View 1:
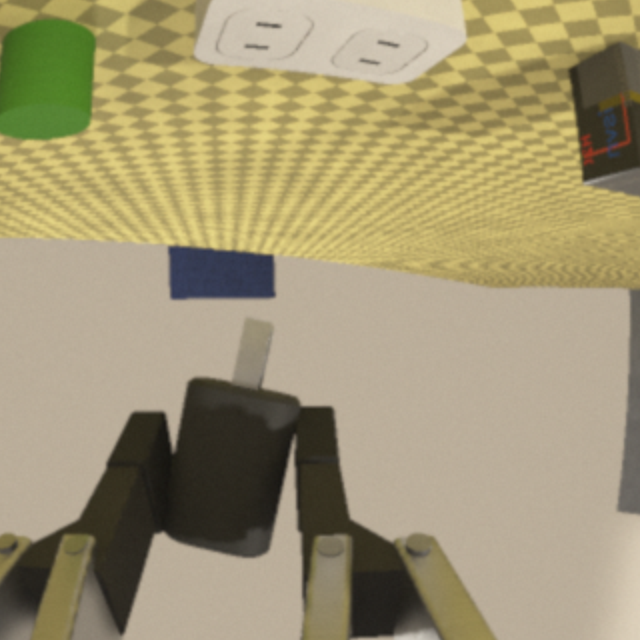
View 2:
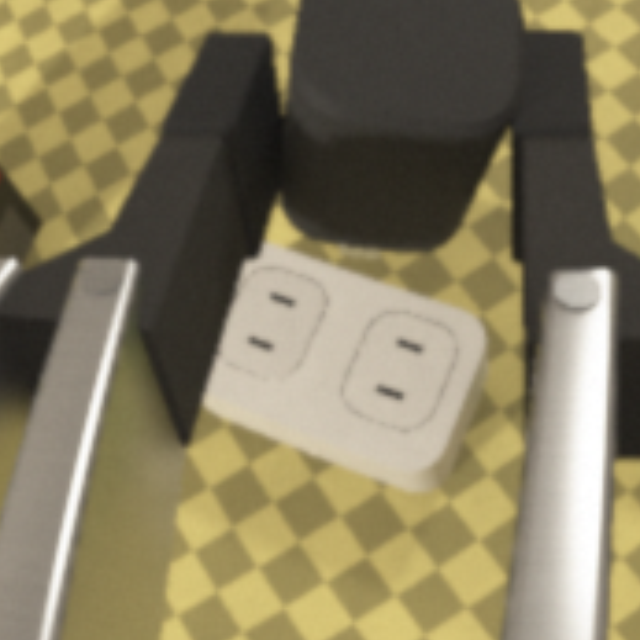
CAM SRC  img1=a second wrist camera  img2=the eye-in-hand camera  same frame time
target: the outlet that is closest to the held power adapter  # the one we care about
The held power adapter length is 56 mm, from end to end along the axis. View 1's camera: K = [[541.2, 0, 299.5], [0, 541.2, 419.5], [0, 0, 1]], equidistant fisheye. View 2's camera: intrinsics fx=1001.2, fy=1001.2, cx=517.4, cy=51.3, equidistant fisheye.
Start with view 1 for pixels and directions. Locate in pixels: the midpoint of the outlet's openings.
x=262, y=36
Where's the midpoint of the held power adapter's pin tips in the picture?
x=261, y=321
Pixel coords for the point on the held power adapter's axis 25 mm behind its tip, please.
x=240, y=419
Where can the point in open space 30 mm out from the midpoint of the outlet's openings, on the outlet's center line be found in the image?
x=264, y=133
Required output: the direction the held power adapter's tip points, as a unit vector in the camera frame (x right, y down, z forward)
[0.21, -0.97, -0.10]
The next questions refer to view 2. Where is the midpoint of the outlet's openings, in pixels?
x=400, y=369
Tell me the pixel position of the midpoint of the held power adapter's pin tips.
x=362, y=218
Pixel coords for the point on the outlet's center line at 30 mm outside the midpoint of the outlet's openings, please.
x=384, y=320
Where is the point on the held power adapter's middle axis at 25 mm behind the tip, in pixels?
x=380, y=150
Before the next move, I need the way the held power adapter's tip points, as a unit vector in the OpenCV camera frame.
[-0.24, 0.54, 0.81]
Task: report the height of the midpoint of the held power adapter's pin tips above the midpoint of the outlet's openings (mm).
79.1
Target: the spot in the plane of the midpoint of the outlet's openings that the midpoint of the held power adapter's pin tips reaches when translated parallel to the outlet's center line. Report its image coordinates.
x=408, y=378
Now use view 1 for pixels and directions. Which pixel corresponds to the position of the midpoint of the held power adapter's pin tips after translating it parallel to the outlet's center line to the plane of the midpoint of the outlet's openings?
x=254, y=33
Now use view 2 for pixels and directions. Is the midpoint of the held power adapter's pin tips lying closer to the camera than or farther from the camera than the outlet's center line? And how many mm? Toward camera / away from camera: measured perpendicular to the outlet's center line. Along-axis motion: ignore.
2.8 mm closer
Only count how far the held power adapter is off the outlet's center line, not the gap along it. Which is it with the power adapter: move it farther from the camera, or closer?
Move it farther from the camera, 2.8 mm.
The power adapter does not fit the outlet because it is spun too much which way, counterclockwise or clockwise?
counterclockwise
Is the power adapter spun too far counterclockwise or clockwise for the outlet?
Counterclockwise
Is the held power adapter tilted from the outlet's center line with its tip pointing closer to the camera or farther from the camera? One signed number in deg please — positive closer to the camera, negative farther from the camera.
-9
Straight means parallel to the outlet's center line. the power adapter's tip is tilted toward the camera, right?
no
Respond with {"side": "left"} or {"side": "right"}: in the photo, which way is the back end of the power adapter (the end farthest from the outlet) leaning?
{"side": "right"}
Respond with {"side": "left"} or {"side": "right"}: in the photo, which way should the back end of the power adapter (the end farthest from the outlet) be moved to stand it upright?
{"side": "left"}
